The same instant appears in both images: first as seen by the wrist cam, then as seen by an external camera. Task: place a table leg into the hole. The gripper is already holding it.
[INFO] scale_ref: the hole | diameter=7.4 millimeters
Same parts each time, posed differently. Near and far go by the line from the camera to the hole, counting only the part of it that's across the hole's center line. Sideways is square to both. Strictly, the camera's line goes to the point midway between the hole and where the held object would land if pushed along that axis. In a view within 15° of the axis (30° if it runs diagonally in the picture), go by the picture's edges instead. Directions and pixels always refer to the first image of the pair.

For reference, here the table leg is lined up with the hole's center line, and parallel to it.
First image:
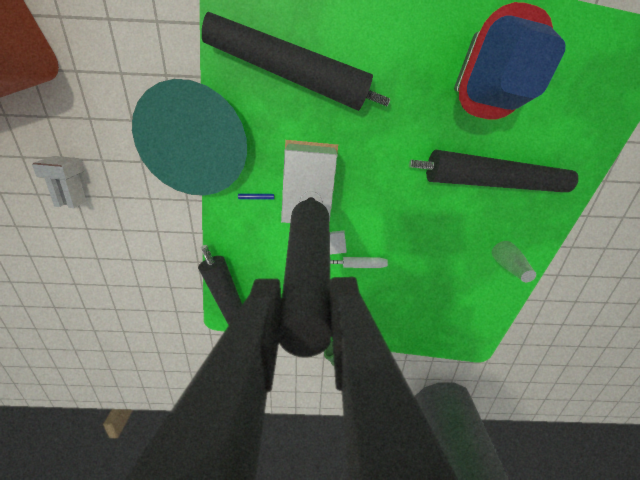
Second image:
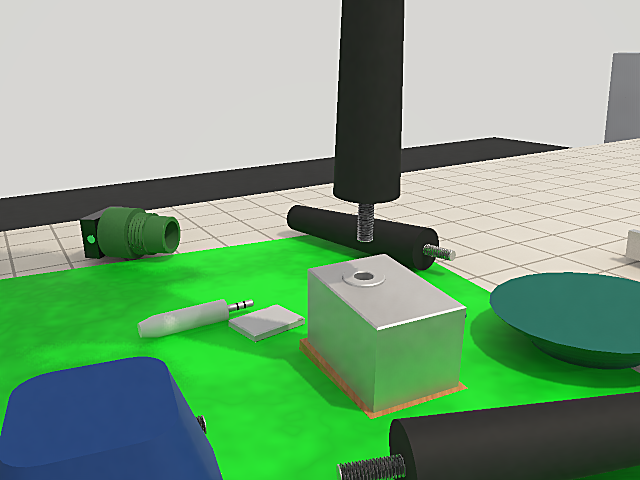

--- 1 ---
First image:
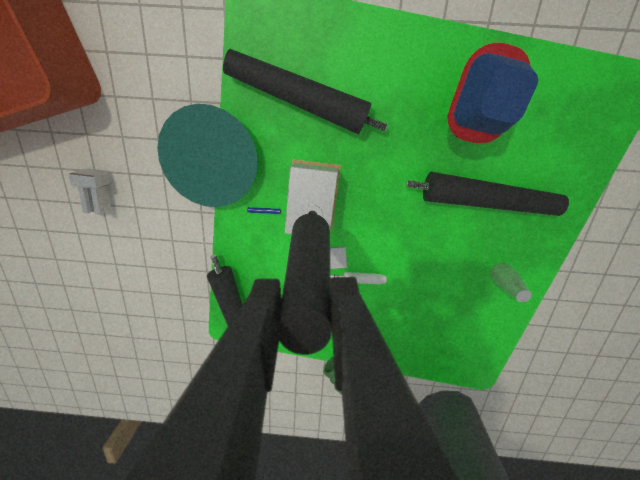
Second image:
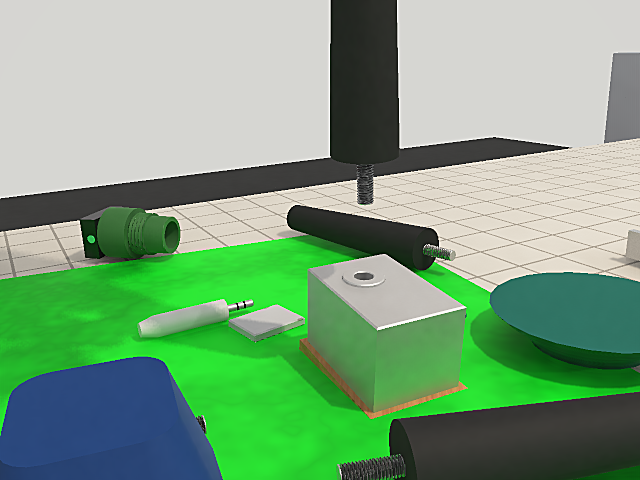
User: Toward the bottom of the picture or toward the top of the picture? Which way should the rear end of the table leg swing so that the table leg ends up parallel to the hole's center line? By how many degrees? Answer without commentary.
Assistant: 0 degrees
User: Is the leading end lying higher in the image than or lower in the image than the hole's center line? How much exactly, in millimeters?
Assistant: Higher, 1.0 mm
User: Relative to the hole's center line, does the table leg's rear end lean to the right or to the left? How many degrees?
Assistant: Right, 3 degrees
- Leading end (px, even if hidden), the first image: (311, 224)
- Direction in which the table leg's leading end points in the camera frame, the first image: [0.00, -0.32, 0.95]
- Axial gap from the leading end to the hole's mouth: 29.0 mm

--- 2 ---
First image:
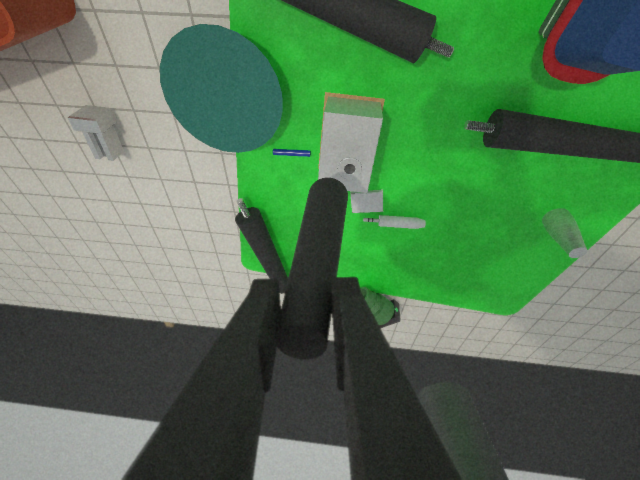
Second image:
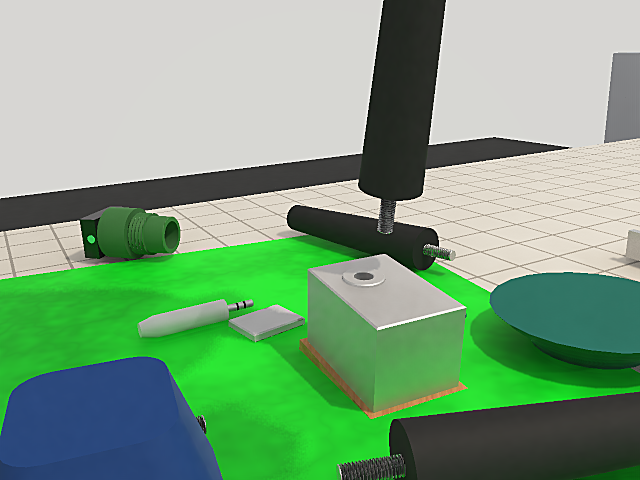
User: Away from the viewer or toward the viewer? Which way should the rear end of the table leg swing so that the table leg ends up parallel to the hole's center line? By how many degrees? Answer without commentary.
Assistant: Away, 6 degrees
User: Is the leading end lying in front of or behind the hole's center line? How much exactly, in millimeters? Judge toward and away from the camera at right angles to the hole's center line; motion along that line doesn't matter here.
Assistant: Behind, 4.3 mm
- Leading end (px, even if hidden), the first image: (330, 184)
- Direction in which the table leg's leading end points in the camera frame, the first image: [0.11, -0.55, 0.82]
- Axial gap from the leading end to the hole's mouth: 14.5 mm

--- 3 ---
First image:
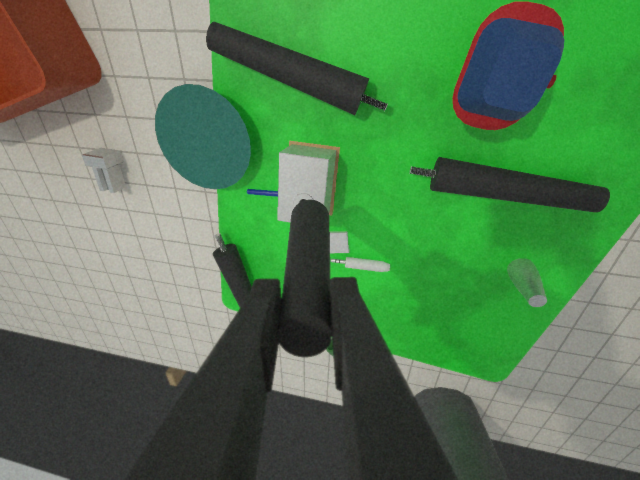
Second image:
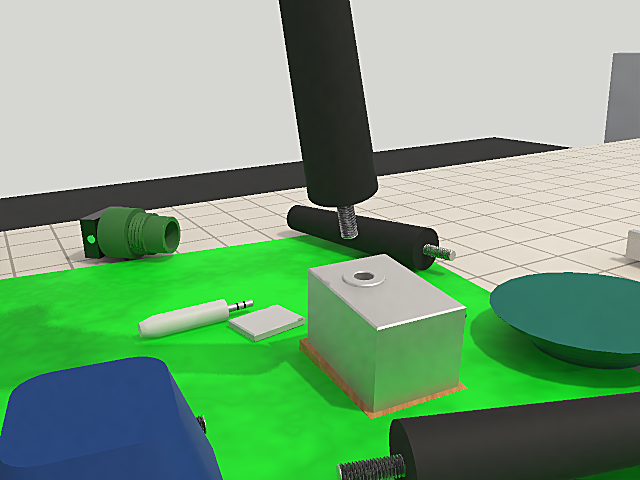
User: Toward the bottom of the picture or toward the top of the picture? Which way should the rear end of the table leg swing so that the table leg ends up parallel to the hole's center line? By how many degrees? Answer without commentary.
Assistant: Down, 3 degrees
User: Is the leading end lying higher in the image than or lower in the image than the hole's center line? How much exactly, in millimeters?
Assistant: Higher, 4.4 mm
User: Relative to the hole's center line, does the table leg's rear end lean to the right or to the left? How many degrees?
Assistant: Right, 13 degrees
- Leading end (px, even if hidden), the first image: (310, 209)
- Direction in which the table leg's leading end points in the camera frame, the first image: [0.00, -0.41, 0.91]
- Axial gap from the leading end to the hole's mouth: 19.5 mm

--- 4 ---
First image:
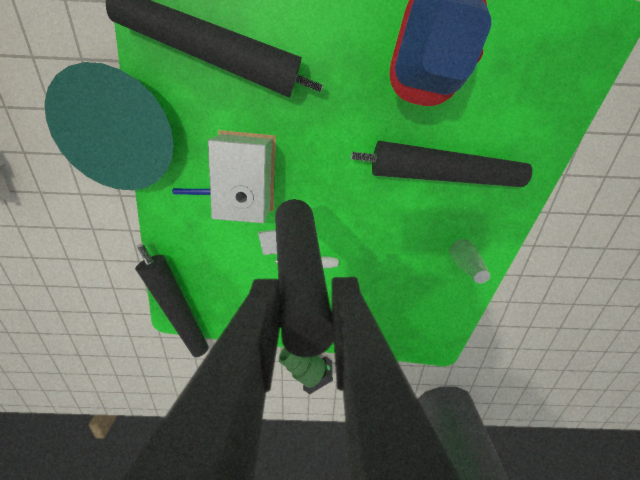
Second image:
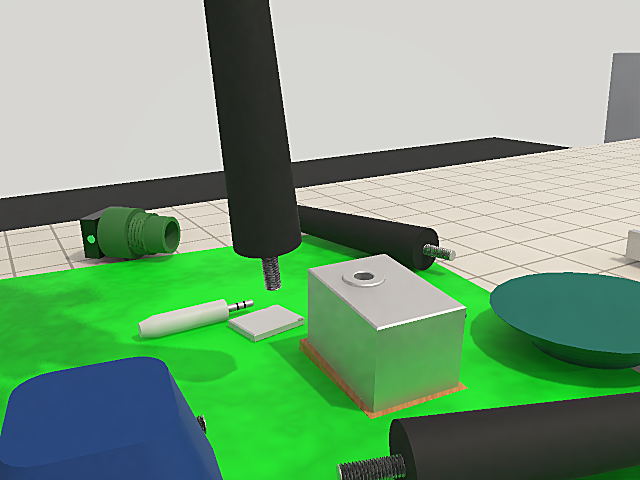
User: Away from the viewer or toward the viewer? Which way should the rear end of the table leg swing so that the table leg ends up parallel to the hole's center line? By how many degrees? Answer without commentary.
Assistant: Away, 3 degrees
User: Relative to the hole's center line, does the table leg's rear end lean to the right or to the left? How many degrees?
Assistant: Right, 5 degrees
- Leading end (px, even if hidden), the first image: (293, 208)
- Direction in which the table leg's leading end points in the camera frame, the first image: [-0.11, -0.42, 0.90]
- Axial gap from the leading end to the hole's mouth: 0.4 mm

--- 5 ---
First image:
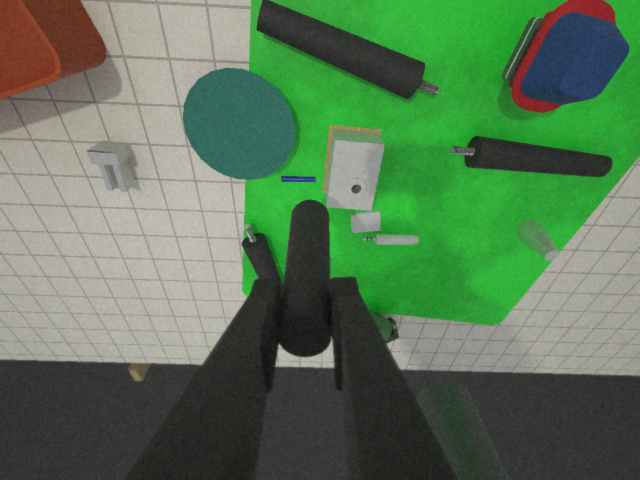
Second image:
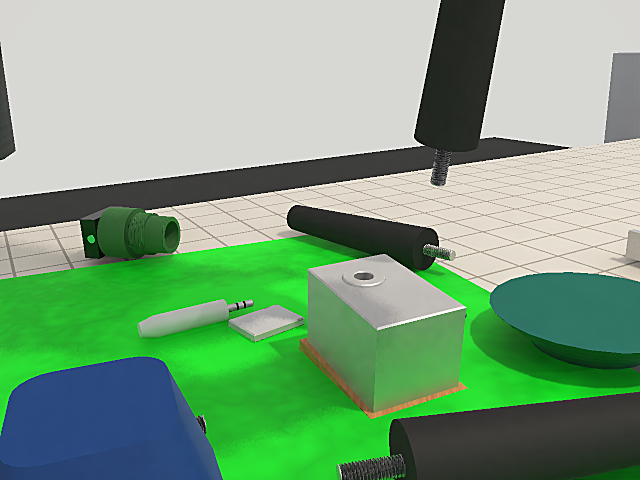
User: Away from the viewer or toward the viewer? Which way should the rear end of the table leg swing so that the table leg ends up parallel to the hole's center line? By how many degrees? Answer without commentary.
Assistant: Away, 8 degrees
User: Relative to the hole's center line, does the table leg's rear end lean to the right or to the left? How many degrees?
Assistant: Right, 1 degree
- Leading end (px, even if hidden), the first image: (310, 209)
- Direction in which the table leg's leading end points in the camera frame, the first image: [0.00, -0.41, 0.91]
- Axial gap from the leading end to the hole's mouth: 30.4 mm
